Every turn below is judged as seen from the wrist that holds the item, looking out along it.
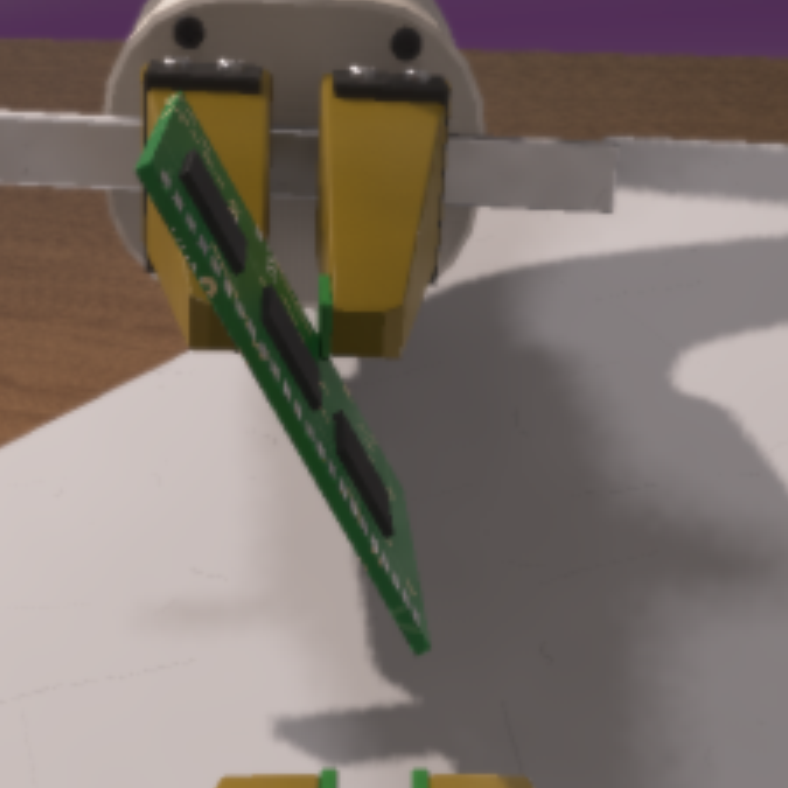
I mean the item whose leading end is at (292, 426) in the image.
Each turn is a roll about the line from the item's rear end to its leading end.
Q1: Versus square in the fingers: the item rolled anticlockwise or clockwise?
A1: clockwise
